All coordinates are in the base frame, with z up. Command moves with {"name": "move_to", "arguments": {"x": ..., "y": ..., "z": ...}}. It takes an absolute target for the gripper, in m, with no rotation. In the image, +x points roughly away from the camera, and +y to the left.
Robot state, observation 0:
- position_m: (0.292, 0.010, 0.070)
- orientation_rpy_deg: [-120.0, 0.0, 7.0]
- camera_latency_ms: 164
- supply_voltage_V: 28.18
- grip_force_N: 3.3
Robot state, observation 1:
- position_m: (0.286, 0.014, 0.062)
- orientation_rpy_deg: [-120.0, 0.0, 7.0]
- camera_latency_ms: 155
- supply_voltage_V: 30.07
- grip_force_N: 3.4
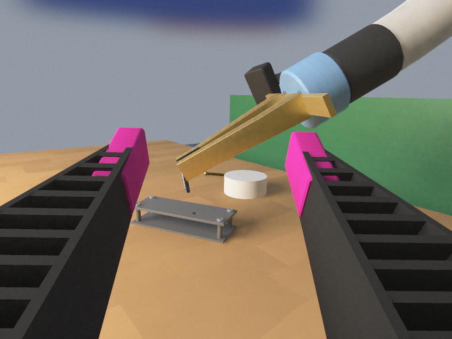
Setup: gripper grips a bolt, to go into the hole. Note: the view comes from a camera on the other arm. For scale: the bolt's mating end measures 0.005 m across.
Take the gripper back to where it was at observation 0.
{"name": "move_to", "arguments": {"x": 0.292, "y": 0.010, "z": 0.070}}
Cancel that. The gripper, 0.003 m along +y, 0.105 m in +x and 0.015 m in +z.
{"name": "move_to", "arguments": {"x": 0.391, "y": 0.017, "z": 0.077}}
